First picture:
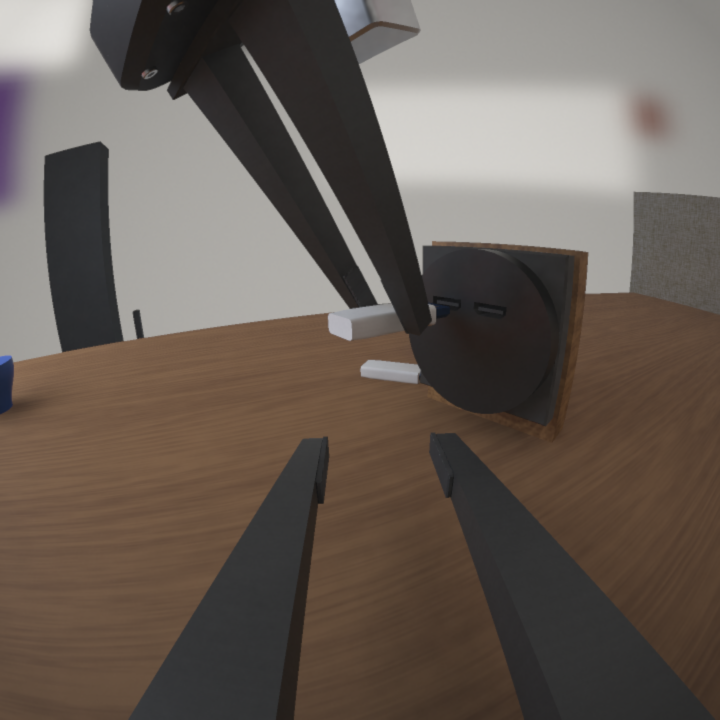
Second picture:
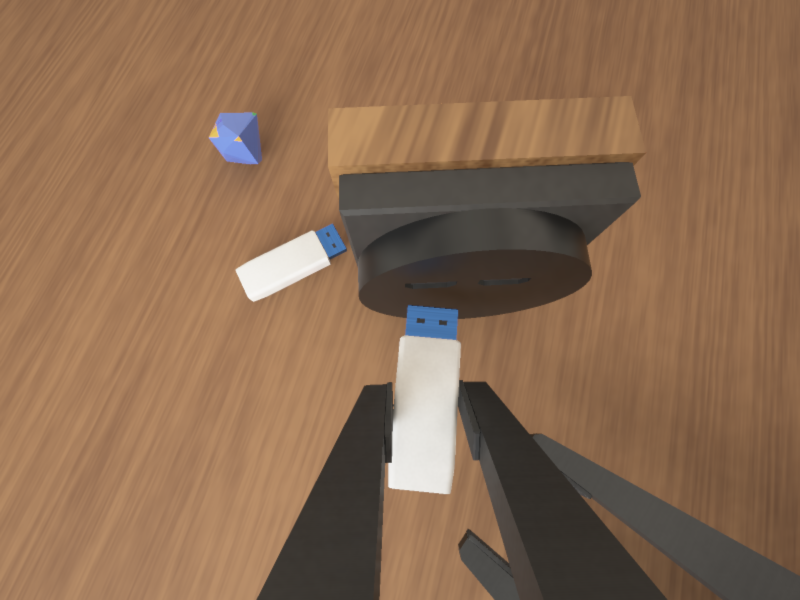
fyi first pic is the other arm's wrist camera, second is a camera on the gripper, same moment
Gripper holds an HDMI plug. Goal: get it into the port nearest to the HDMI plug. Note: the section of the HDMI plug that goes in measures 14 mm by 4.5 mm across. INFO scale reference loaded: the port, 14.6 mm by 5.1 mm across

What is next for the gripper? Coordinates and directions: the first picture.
Swing the HDMI plug's tail end 2° down in the image and 8° toward the camera, pivoting on its tip. Move the HDMI plug 1.7 mm up in the image. Then guide it straight in.

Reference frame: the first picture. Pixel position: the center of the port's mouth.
(446, 303)

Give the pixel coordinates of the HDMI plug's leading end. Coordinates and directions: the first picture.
(437, 309)

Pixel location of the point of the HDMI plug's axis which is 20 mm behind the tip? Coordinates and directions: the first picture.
(400, 315)

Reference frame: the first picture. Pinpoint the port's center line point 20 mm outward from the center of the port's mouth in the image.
(416, 309)

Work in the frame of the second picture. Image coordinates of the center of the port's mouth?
(430, 285)

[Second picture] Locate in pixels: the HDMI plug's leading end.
(432, 308)

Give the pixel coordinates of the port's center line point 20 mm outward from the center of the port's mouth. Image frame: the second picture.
(435, 355)

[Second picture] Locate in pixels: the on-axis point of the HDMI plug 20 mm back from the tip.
(427, 380)

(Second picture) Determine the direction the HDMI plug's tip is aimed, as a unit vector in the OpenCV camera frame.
[0.09, -0.96, 0.27]

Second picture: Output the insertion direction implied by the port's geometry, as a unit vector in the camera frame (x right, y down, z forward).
[-0.05, -0.96, 0.28]

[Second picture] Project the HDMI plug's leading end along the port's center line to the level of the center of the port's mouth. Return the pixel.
(430, 287)

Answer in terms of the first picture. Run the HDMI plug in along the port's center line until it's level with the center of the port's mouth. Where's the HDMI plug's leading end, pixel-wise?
(446, 307)
